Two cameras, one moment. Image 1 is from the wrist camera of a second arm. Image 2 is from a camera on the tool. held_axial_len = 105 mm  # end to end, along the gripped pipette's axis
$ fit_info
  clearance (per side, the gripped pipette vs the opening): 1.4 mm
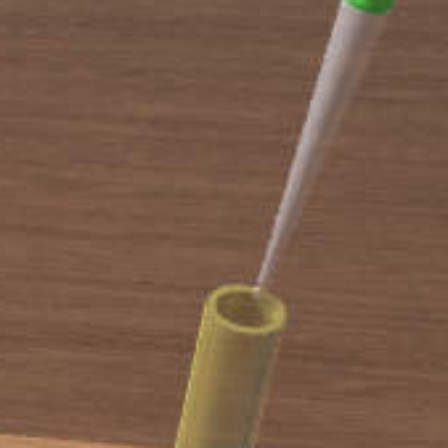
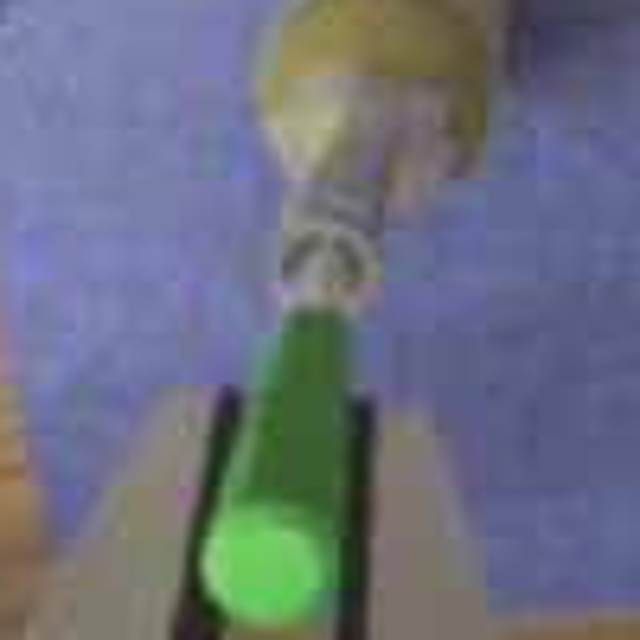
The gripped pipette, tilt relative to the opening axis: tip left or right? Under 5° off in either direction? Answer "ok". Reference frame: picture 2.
ok
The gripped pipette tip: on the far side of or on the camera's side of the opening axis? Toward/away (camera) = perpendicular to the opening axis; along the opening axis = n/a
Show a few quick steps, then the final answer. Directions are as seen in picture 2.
Picture 2: tip at (329, 240), opening at (322, 271)
Picture 1: tip at (258, 296), opening at (246, 308)
Let g be the gap along the axis, d the offset away from picture 2's camera, and s the offset to the right in picture 2
s ≈ -0.2 mm
In picture 2 it looks -3.8 mm out along the axis: 0.41 g + 0.91 d = -3.8
In picture 1 it looks 2.6 mm out along the axis: 0.81 g - 0.53 d - 0.24 s = 2.6
Solving: g = 0.3 mm, d = -4.3 mm
=> camera's side
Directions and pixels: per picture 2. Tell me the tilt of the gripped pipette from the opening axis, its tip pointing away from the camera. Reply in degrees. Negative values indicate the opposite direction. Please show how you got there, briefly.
If it were straight, the gripped pipette would be seen about 23° from end-on
It's seen about 10° from end-on
Its tail end leans 23 - 10 = 13° towards the camera, so its tip points away from the camera
=> 13
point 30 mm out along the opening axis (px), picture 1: (280, 159)
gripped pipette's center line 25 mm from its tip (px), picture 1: (307, 165)
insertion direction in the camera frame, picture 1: [-0.04, 0.80, 0.60]
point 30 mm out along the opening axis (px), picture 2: (287, 382)
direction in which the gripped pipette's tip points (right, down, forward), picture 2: [0.00, -0.27, 0.96]
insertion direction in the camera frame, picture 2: [0.09, -0.46, 0.88]
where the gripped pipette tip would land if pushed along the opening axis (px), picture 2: (330, 239)
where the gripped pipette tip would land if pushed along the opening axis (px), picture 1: (258, 297)
